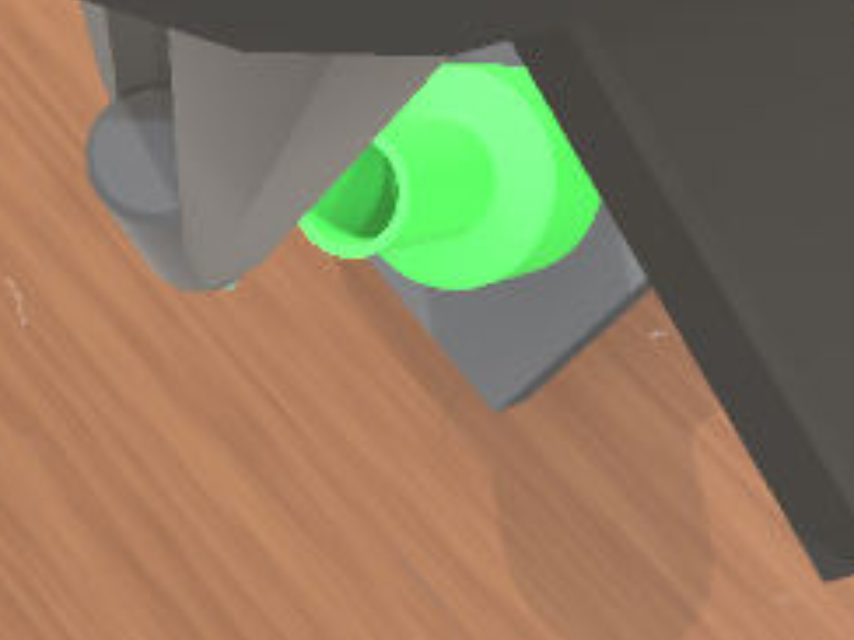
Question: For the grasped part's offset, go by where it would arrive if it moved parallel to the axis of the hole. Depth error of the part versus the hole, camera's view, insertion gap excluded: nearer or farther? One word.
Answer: farther
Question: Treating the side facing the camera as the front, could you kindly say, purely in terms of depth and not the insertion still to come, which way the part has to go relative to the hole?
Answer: Toward the front
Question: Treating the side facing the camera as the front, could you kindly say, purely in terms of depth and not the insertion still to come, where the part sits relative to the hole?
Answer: Behind it
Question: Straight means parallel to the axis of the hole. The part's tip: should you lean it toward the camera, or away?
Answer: toward
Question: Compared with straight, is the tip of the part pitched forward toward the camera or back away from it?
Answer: The tip is pitched back away from the camera.
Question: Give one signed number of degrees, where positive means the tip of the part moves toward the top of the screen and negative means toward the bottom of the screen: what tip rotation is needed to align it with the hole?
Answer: 13.1
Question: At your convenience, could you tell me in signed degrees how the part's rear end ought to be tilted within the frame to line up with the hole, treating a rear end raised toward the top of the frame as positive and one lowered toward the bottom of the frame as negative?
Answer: -13.1°
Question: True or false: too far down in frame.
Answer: True
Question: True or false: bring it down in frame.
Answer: False
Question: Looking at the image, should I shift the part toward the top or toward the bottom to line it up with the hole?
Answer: Shift it toward the top of the image.
